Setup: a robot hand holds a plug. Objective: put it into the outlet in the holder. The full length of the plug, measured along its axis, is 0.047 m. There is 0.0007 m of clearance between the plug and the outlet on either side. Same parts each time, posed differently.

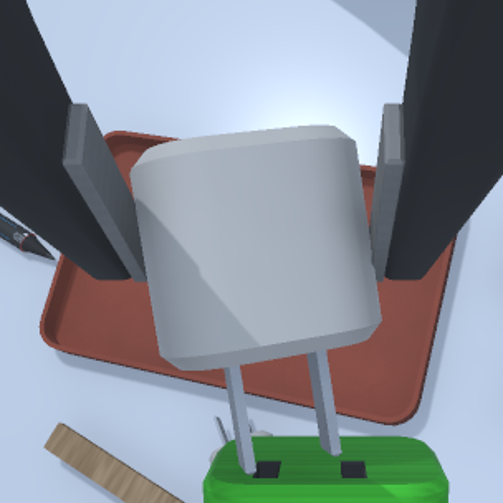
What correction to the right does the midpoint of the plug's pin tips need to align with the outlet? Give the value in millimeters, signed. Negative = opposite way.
3
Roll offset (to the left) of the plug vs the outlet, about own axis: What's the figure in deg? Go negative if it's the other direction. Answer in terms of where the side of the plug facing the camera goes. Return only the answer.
-15.4
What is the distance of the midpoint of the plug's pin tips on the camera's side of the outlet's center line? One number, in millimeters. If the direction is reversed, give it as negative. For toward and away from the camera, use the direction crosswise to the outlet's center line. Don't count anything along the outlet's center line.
0
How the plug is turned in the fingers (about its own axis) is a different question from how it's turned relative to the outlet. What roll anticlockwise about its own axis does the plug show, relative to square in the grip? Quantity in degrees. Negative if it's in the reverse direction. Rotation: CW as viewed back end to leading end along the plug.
15.2
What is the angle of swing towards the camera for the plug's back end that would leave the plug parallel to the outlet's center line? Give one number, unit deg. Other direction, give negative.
2.5

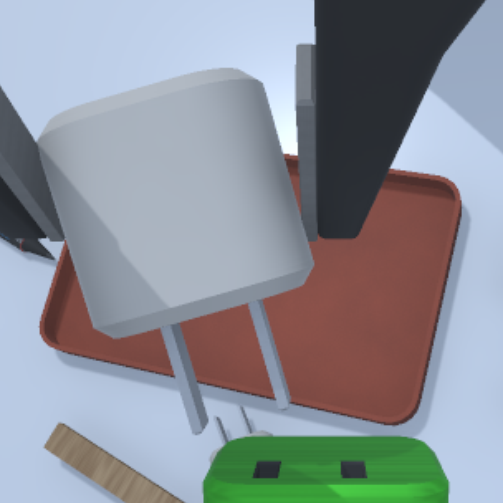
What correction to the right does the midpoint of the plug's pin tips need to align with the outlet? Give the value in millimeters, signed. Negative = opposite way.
10
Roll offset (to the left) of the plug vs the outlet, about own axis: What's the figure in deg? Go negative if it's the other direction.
-0.3
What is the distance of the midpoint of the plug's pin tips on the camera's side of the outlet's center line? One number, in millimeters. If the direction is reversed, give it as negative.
0
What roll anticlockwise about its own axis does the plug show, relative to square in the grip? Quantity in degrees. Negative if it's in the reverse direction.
-0.1
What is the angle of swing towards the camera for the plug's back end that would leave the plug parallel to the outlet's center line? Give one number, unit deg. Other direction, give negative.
1.6

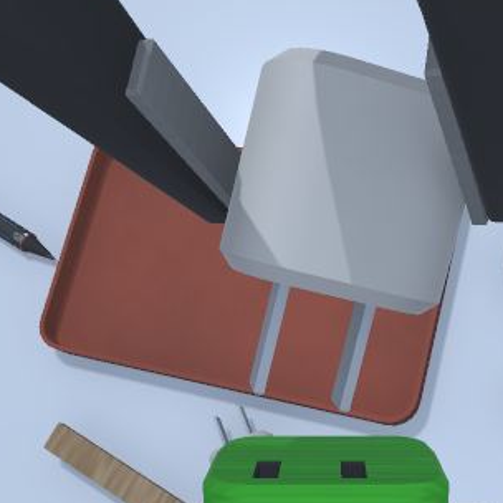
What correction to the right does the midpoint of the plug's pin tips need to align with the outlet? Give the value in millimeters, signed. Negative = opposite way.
2
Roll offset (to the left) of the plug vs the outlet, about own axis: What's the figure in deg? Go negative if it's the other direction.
-11.1
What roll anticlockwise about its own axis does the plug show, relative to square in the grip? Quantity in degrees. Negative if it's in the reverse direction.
31.3
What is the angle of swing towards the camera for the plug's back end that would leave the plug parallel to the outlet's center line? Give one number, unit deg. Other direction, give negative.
0.7

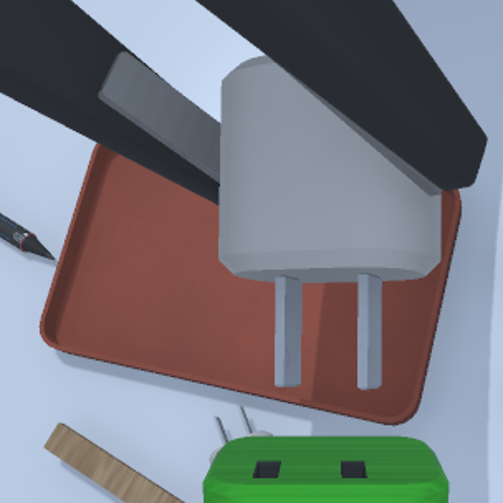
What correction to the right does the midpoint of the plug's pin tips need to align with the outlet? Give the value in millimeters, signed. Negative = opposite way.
-3
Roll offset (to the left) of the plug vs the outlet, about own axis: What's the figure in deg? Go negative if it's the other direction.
21.4
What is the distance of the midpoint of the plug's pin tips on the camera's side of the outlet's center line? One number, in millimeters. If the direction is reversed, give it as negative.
0
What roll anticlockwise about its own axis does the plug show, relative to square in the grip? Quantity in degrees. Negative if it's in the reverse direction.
27.7
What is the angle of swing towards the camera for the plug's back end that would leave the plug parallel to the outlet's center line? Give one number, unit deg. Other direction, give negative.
9.2

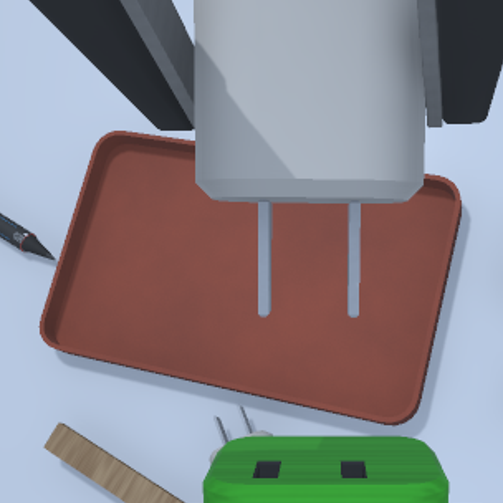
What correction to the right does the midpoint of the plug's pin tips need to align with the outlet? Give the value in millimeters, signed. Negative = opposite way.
0
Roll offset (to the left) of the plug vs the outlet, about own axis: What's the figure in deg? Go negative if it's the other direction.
0.0
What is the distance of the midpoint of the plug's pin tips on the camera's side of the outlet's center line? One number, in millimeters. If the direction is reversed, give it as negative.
0
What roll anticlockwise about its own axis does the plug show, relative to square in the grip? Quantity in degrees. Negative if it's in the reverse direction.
10.5
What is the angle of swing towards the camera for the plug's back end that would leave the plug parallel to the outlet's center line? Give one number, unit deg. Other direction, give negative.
0.3

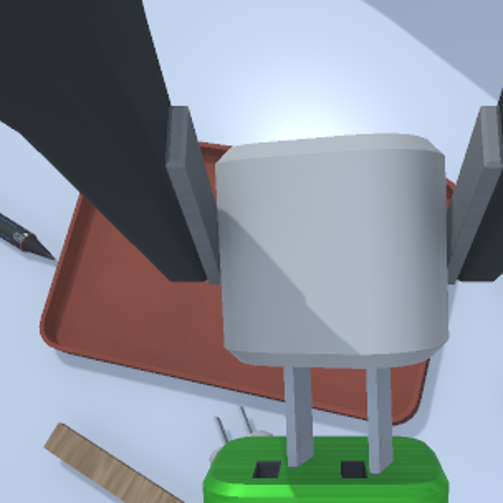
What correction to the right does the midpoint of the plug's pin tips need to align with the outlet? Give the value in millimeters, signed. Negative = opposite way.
-4
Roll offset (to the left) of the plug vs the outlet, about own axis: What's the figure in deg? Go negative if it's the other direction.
22.0
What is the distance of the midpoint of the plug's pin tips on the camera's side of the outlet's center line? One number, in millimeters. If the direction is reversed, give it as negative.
0
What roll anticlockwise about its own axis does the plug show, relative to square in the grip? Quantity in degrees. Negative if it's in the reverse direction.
-22.0
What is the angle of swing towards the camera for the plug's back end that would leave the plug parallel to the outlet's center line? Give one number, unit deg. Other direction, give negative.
0.4
